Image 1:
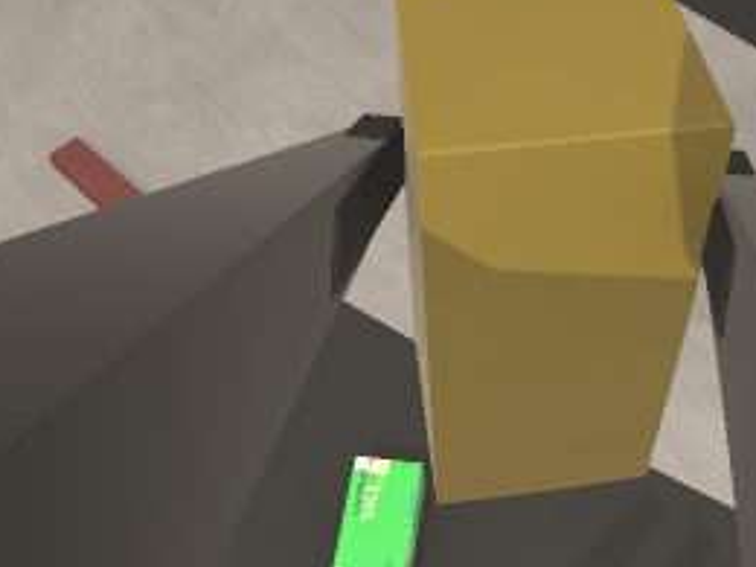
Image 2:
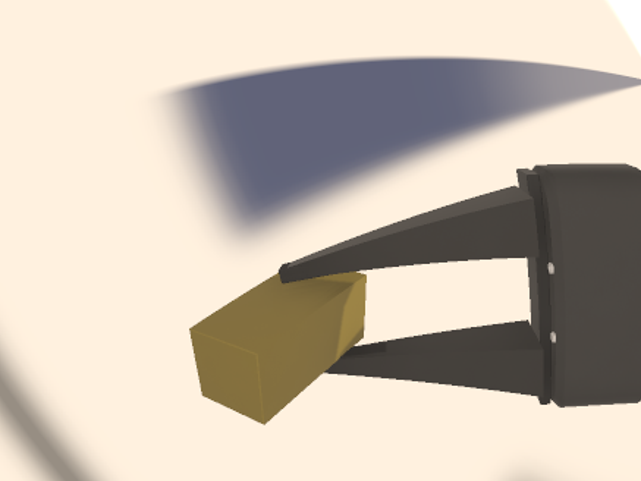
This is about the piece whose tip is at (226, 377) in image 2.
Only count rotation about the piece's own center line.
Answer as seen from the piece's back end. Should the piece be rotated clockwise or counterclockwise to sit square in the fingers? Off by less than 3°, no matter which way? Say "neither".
clockwise
